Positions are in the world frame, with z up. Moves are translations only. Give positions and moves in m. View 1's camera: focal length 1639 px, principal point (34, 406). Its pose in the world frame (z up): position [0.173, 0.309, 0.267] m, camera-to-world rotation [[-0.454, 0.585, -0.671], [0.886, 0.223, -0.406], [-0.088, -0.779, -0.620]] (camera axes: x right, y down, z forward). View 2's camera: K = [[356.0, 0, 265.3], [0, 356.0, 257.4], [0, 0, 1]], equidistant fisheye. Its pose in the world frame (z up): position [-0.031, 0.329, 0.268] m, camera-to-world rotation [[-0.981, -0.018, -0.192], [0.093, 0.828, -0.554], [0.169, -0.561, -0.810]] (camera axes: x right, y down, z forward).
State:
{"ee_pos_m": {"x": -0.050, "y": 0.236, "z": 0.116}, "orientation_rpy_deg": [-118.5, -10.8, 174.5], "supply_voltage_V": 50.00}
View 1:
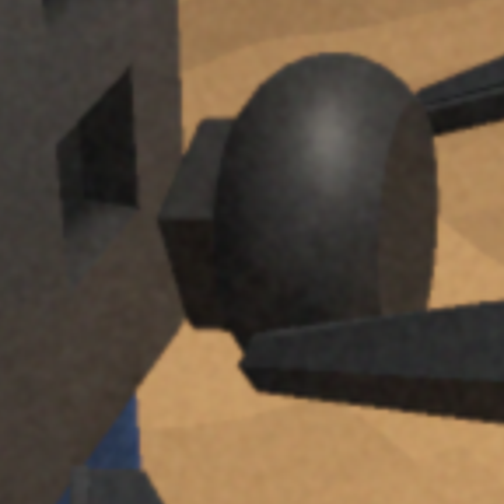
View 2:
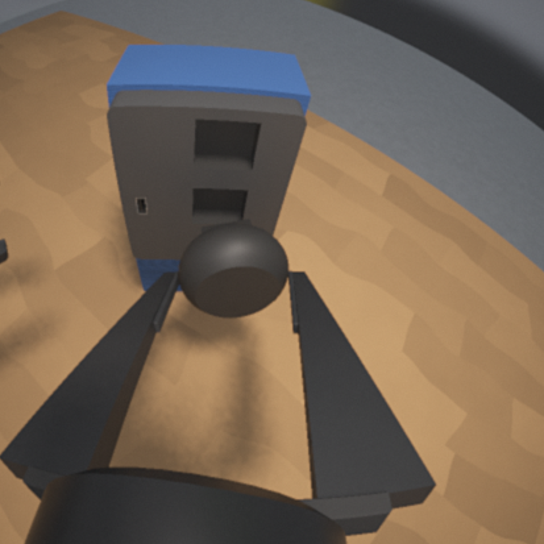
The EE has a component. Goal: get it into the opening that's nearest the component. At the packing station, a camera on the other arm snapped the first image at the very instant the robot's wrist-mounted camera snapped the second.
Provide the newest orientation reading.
[-118.5, -10.8, 174.5]

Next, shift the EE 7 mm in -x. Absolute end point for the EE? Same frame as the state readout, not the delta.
{"x": -0.057, "y": 0.236, "z": 0.116}
